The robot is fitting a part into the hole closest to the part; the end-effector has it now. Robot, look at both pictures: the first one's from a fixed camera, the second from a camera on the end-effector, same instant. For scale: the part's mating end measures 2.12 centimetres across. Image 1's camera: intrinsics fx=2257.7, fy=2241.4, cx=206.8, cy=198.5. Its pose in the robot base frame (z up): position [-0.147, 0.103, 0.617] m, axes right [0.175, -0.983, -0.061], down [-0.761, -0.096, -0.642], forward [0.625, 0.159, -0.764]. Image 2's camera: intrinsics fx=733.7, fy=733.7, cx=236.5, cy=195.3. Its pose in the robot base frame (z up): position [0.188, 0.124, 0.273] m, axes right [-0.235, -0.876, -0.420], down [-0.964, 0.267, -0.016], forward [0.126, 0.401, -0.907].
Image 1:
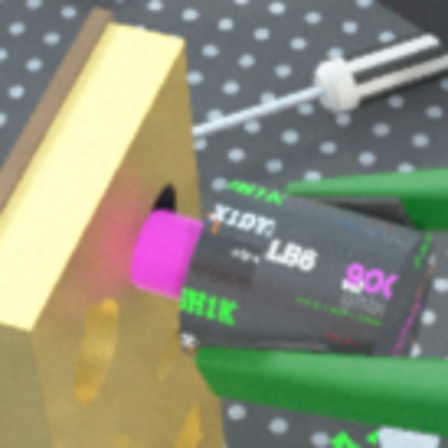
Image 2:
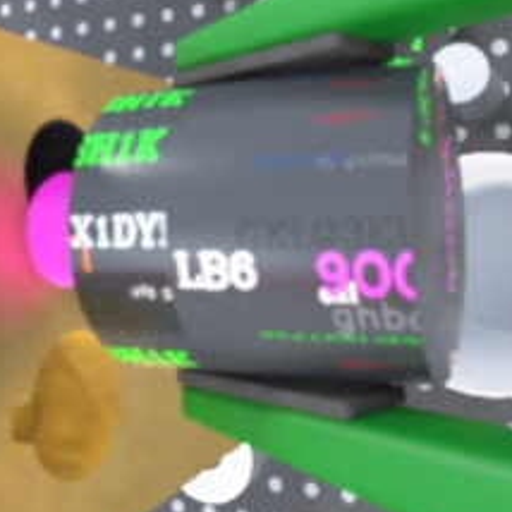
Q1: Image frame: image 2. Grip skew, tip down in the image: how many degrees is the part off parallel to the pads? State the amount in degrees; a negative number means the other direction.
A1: 0
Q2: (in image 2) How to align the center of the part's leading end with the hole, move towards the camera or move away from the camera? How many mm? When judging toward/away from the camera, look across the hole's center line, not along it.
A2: 3.1 mm away
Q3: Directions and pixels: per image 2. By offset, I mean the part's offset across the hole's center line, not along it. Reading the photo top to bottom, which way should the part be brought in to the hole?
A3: Toward the top
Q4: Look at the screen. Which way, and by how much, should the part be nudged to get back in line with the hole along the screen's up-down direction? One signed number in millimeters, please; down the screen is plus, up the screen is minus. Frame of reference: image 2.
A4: -9.2 mm
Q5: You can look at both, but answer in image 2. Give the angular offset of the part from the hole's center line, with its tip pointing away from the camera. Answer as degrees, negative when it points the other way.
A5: 0
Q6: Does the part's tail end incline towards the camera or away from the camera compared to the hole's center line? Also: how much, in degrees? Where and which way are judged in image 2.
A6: 0°
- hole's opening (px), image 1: (159,227)
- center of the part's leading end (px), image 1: (147,248)
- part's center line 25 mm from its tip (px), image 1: (236,274)
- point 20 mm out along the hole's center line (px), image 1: (230,245)
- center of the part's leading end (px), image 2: (63,229)
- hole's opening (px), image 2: (66,181)
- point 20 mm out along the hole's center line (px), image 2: (155,171)
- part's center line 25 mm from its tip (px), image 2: (178,227)
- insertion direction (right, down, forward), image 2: [-0.91, 0.08, 0.42]
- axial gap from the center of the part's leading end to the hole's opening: 0.6 mm
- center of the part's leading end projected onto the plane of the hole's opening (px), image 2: (60,229)
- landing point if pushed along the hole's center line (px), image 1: (145,247)
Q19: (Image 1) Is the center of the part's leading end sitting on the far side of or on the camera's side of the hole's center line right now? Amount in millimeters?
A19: 7.6 mm to the camera's side
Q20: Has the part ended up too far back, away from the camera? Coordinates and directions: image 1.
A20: No
